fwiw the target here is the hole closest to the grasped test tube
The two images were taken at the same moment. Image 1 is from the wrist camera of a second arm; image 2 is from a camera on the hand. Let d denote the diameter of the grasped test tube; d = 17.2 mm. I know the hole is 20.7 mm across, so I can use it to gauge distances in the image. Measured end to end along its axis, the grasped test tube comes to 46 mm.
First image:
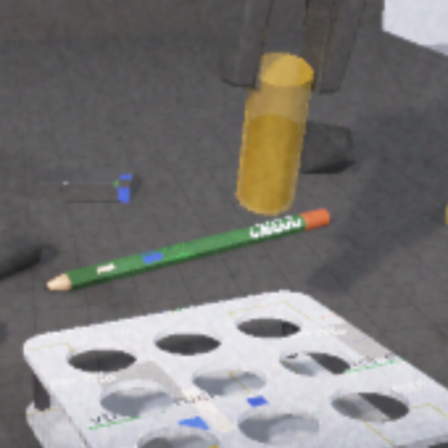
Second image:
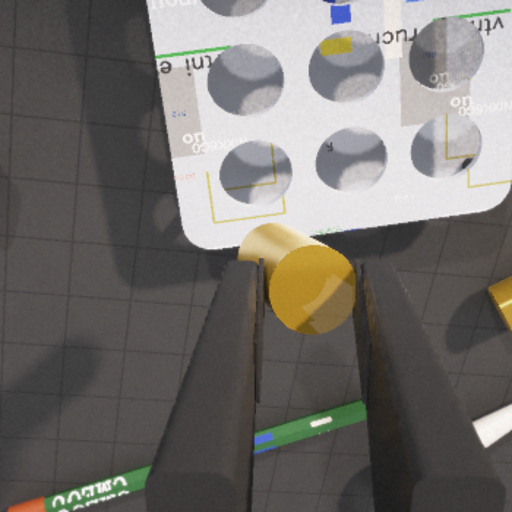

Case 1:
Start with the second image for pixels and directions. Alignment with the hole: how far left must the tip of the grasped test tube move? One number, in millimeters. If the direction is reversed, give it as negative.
-1.2

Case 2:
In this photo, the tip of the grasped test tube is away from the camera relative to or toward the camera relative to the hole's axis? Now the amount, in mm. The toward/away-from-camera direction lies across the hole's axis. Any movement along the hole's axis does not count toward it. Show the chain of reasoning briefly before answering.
The second image: leading end at (272, 257), hole at (256, 174)
The first image: leading end at (264, 198), hole at (268, 324)
Let g be the gap along the axis, d the offset away from the second image's camera, and s the offset to the right in the second image
s ≈ -1.2 mm
In the second image it looks 20.4 mm out along the axis: 0.42 g + 0.91 d + 0.01 s = 20.4
In the first image it looks 37.3 mm out along the axis: 0.91 g + 0.33 d - 0.24 s = 37.3
Solving: g = 39.1 mm, d = 4.4 mm
So: away, 4.4 mm

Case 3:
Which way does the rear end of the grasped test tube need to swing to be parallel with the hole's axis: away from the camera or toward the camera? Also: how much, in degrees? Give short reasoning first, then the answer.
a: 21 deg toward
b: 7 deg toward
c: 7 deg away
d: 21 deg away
Leading end at (272, 257)
30 mm back along its center line: (296, 276)
If it were straight, that would be at (290, 327)
The difference has a component of 41.9 px toward the camera
At about 3.97 px/mm, that's 41.9 / 3.97 = 10.6 mm
Its rear end leans asin(10.6 / 30) = 21° that way, so its leading end points away from the camera
So: d

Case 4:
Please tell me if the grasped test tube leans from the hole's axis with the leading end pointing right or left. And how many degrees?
left, 8 deg
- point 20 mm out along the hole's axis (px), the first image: (269, 263)
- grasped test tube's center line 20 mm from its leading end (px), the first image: (271, 145)
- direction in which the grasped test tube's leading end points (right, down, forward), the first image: [-0.03, 0.81, 0.58]
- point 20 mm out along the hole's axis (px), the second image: (264, 206)
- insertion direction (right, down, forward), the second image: [-0.10, -0.45, 0.88]
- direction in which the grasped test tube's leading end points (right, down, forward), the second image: [-0.14, -0.09, 0.99]
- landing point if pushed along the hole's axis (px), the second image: (255, 189)
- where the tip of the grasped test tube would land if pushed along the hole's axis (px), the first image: (263, 318)
